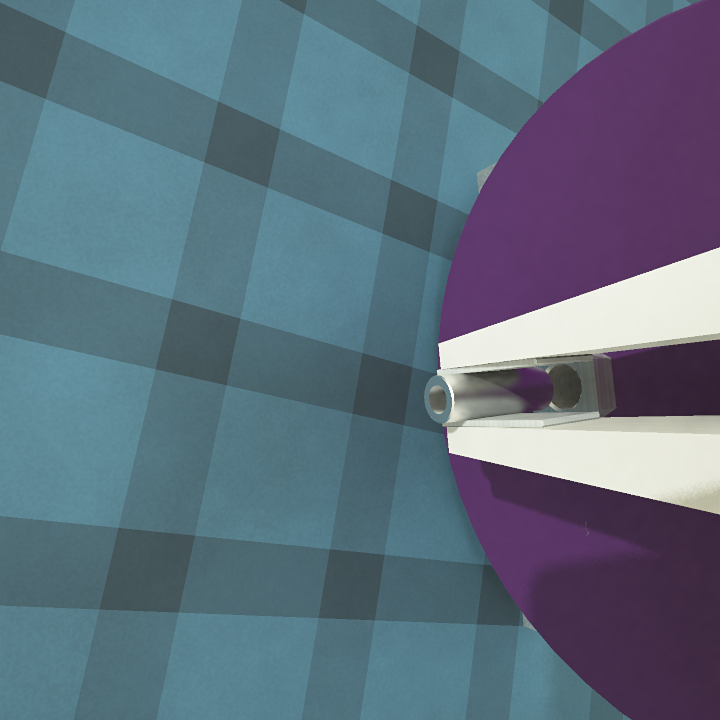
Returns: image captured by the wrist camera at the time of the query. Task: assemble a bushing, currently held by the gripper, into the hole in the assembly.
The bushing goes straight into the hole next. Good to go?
Yes. It's lined up and straight, so push it straight in.
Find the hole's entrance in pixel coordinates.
[561, 386]
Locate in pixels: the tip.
[536, 388]
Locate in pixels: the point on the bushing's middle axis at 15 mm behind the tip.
[476, 395]
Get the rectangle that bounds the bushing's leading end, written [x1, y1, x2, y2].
[520, 367, 553, 410]
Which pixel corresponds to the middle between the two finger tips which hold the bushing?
[466, 395]
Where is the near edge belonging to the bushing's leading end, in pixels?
[553, 386]
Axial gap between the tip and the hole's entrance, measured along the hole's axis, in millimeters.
7 mm
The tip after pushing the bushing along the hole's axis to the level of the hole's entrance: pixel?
[561, 386]
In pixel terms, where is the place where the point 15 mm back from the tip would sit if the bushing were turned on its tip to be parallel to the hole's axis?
[476, 395]
